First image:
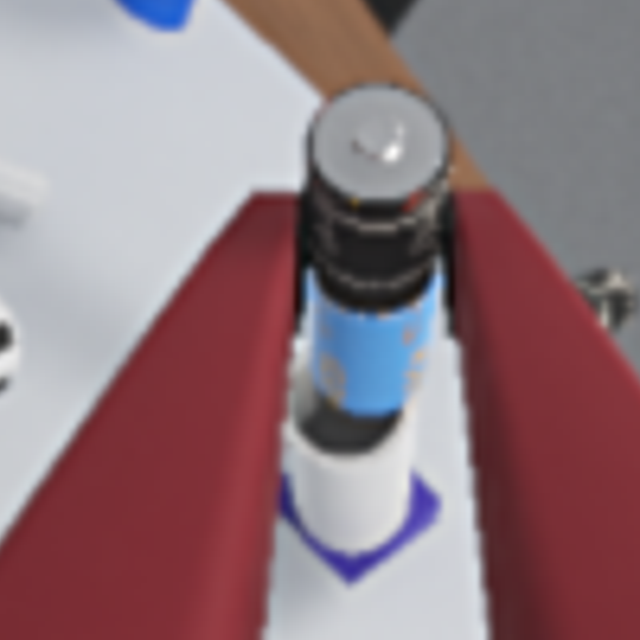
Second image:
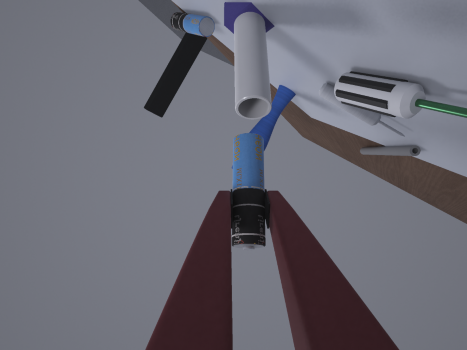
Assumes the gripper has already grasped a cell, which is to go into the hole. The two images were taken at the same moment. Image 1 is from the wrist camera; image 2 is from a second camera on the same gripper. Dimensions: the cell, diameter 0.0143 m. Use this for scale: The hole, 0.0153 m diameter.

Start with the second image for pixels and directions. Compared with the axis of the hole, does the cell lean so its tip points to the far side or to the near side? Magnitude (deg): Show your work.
Tip at (248, 139)
50 mm back along its center line: (248, 246)
If it were straight, that would be at (252, 242)
The difference has a component of 5.9 px to the far side
At about 0.75 px/mm, that's 5.9 / 0.75 = 7.9 mm
Its back end leans asin(7.9 / 50) = 9° that way, so its tip points to the near side
Final answer: 9° to the near side
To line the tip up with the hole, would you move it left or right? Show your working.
Tip at (248, 139), hole at (253, 108)
Gap along the axis ≈ 18.4 mm
Pushed straight in, it lands at (247, 108)
Its miss has a component of 6.3 px left
Scale that way ≈ 2.01 px/mm
Offset = 6.3 / 2.01 = 3.1 mm
Final answer: Right
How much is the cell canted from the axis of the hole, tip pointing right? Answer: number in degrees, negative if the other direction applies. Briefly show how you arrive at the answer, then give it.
Tip at (248, 139)
50 mm back along its center line: (248, 246)
If it were straight, that would be at (252, 242)
The difference has a component of 4.0 px left
At about 2.43 px/mm, that's 4.0 / 2.43 = 1.6 mm
Its back end leans asin(1.6 / 50) = 2° that way, so its tip points right
Final answer: 2
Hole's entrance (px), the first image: (345, 400)
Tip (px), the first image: (369, 360)
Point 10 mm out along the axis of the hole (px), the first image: (344, 380)
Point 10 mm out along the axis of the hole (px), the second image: (254, 124)
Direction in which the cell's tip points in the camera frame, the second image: [0.01, -0.94, 0.34]
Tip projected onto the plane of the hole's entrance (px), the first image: (369, 398)
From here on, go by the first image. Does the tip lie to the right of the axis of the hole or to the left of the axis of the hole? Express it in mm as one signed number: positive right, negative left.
3.1
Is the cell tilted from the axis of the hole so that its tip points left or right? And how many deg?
1° left
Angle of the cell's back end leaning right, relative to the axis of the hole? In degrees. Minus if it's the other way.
1
